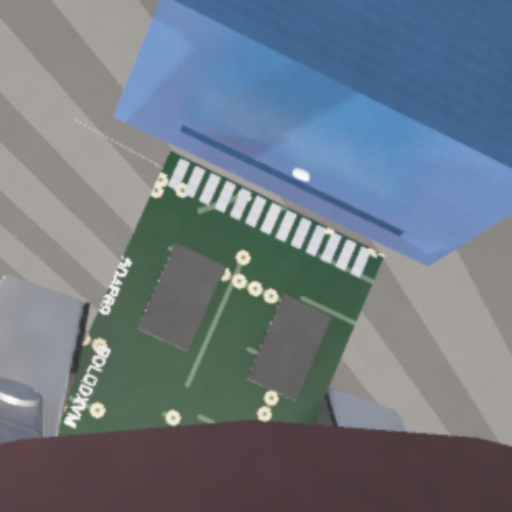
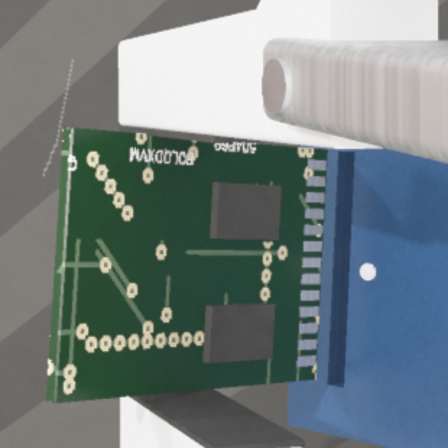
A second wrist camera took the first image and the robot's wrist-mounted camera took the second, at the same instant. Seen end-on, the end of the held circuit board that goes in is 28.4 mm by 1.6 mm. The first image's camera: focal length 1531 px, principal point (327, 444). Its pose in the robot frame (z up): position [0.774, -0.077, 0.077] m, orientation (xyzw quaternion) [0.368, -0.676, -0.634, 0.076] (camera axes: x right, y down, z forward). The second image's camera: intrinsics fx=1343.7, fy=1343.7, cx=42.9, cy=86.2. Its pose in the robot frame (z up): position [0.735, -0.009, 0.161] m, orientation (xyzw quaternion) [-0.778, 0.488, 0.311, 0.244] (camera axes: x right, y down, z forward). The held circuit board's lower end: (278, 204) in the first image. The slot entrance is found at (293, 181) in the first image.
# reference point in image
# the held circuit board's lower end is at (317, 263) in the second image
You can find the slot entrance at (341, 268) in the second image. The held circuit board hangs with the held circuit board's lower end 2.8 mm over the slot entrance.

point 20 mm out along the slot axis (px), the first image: (230, 333)
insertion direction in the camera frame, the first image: [0.36, -0.91, 0.18]
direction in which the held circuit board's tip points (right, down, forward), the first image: [0.38, -0.91, 0.13]
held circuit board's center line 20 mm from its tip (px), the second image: (208, 263)
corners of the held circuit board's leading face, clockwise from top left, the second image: (318, 149), (328, 149), (316, 379), (306, 377)
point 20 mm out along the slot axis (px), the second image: (241, 271)
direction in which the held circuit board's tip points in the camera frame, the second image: [0.76, 0.08, 0.65]
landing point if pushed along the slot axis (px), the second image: (330, 263)
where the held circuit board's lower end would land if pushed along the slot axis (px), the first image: (286, 183)
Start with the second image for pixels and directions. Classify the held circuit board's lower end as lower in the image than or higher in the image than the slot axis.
higher
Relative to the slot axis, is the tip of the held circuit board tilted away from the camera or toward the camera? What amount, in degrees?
2.9 deg toward
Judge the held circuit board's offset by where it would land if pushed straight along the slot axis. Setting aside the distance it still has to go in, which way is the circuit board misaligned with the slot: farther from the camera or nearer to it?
Farther
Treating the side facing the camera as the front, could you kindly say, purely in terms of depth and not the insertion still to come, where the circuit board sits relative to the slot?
Behind it
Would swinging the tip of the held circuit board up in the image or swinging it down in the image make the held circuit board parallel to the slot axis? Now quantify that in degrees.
0.9 deg up
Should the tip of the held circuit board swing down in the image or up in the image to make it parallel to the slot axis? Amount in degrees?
0.9 deg up
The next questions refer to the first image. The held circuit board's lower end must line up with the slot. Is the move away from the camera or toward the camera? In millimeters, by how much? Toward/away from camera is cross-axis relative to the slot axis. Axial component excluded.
1.5 mm toward
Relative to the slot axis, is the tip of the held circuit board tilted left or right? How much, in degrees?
0.8 deg right
